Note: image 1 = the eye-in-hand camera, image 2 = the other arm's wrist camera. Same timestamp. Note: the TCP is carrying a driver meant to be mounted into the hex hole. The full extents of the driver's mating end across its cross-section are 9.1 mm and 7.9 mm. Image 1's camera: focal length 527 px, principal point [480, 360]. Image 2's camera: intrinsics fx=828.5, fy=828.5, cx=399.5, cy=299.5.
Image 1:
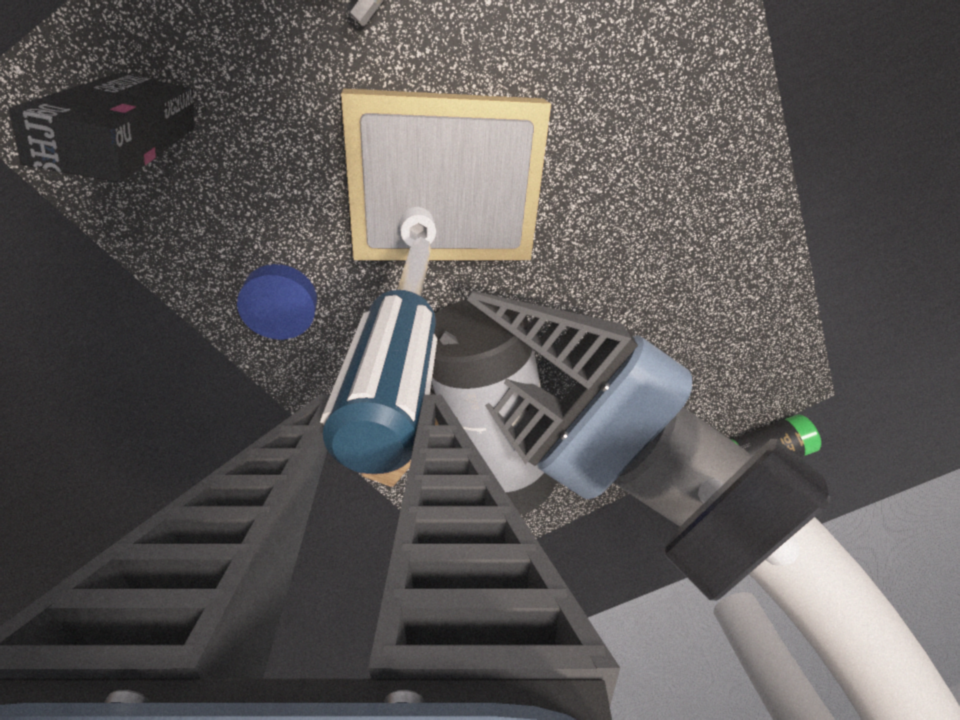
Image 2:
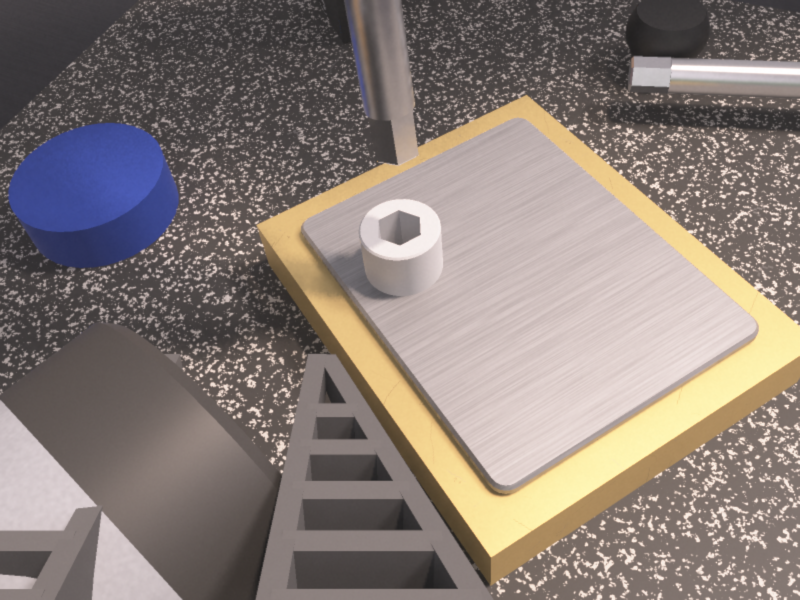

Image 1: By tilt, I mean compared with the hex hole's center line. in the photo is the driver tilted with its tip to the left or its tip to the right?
right

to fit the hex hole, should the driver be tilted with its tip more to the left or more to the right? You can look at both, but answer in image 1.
left

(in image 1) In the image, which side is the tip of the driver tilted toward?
Right

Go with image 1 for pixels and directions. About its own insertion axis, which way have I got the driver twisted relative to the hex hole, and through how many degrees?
Counterclockwise, through 3.6 degrees.

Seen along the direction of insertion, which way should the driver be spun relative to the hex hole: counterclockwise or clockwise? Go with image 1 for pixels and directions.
It should be spun clockwise.

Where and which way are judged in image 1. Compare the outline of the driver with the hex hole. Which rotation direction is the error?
Counterclockwise

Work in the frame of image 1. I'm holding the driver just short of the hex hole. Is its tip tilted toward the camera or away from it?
Away from the camera.

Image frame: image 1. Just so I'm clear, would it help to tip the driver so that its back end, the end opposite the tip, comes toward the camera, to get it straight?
No

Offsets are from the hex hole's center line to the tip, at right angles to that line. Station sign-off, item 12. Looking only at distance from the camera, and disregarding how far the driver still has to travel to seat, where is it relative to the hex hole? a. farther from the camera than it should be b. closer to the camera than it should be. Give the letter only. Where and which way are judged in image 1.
b

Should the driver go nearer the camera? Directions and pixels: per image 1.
No
